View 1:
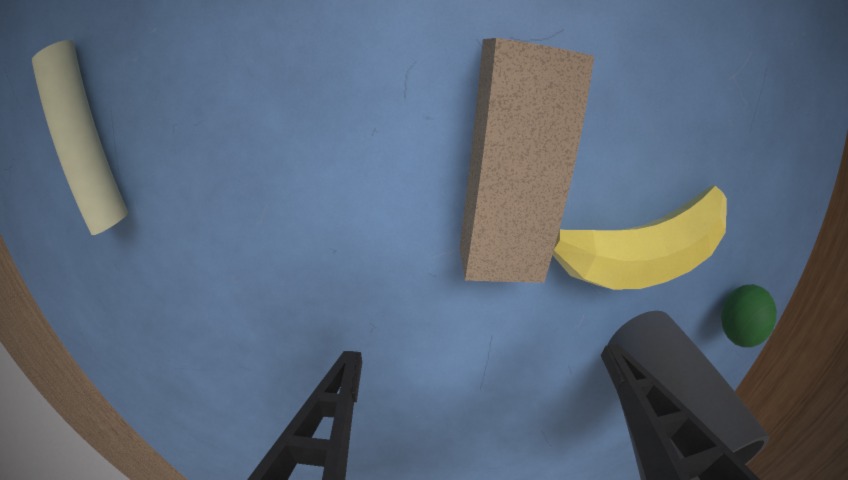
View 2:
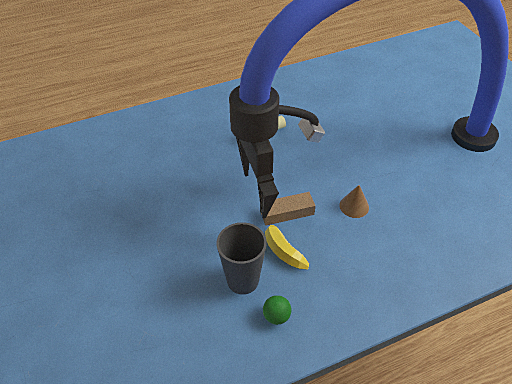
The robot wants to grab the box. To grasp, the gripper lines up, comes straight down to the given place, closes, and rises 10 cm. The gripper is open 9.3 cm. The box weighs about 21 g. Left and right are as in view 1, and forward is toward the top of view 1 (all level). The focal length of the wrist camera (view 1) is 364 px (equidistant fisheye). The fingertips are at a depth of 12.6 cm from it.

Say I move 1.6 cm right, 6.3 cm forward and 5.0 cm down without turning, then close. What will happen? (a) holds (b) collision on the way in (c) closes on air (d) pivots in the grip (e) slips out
a

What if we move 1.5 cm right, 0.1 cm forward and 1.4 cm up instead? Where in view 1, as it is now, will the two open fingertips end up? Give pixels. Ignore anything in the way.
[400, 387] and [647, 370]

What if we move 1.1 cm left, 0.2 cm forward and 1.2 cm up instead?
[324, 377] and [588, 372]

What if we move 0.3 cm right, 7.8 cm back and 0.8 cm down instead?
[387, 440] and [556, 433]
